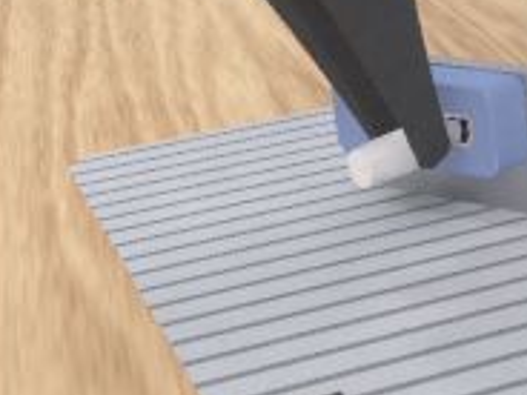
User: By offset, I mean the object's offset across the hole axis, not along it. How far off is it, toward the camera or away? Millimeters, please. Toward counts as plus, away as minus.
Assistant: +4 mm
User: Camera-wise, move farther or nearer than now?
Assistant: Farther
